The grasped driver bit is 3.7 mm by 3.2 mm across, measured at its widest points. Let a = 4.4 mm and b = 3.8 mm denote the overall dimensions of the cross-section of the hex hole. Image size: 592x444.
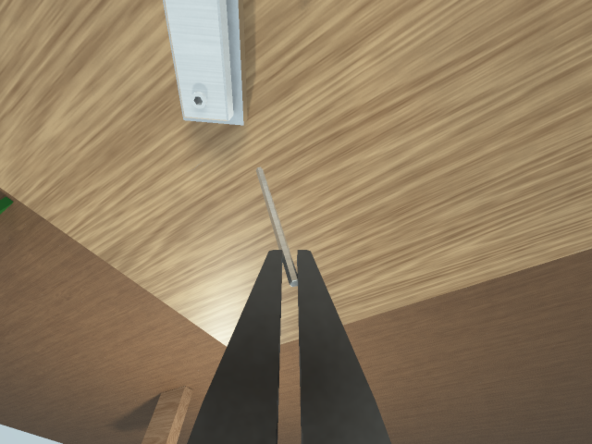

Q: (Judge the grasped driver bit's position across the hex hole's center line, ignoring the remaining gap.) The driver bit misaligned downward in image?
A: Yes

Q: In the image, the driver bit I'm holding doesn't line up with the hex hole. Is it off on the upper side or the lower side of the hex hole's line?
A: lower

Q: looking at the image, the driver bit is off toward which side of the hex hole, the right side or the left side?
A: the right side

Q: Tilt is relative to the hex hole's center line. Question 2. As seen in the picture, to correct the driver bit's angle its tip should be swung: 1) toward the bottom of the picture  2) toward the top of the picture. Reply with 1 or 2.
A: 1

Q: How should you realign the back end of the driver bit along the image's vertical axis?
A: Tilt it up

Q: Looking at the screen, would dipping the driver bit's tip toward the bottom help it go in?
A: Yes

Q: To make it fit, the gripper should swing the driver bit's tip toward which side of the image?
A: Right

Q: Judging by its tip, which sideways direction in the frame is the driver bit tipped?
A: Left

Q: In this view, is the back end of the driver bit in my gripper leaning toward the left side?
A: No
